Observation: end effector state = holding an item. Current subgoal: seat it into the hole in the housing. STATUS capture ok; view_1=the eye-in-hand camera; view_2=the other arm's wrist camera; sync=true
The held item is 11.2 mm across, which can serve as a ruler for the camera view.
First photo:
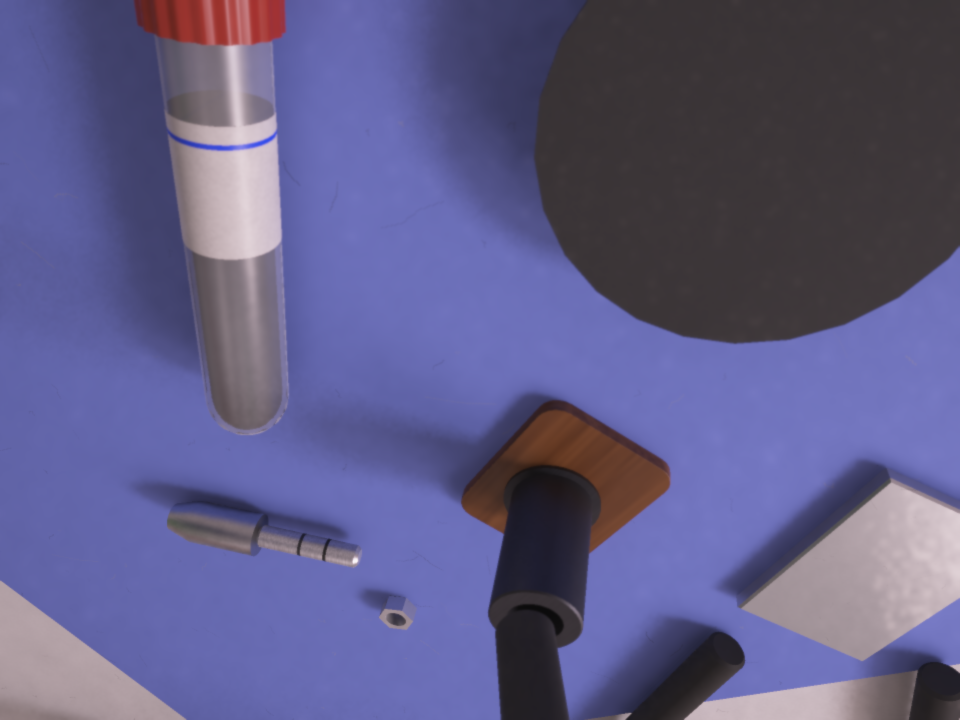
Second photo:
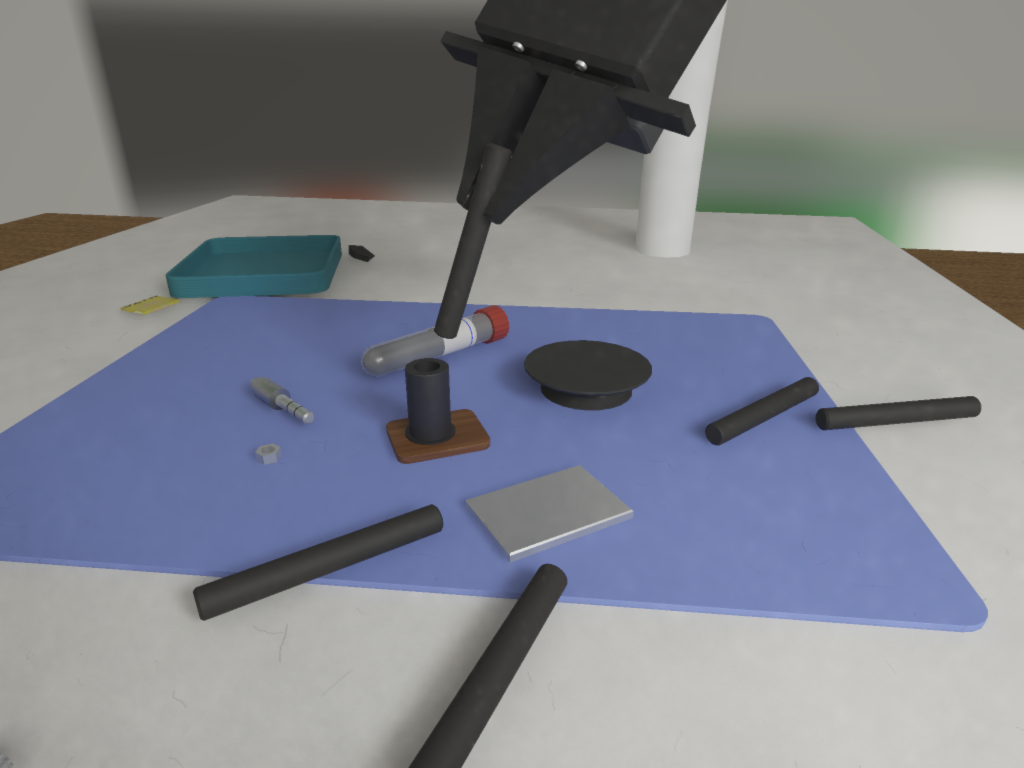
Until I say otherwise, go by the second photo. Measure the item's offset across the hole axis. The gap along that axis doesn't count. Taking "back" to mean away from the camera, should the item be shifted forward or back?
forward
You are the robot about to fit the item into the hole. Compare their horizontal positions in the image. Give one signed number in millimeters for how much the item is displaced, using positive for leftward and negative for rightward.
-9.0 mm
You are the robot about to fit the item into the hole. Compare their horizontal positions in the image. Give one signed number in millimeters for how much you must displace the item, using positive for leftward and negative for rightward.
+9.0 mm
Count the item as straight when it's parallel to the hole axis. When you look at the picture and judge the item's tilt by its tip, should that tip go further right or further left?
The tip should go further right.
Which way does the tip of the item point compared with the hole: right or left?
Left
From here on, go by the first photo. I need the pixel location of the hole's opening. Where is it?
(534, 622)
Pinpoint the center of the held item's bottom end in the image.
(524, 629)
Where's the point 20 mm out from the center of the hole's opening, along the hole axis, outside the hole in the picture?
(521, 713)
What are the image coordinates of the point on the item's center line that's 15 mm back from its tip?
(531, 694)
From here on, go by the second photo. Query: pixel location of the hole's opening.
(426, 366)
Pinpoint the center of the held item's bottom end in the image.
(444, 334)
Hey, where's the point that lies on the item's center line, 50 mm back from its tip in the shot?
(474, 233)
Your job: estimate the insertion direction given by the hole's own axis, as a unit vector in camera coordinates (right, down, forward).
[-0.01, 0.90, 0.43]
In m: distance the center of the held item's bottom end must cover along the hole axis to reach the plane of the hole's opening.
0.0112 m
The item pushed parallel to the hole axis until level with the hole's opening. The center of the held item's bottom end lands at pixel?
(445, 356)
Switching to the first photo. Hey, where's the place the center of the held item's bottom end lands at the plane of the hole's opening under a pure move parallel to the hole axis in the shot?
(531, 580)
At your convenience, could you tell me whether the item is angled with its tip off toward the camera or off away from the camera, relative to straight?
Away
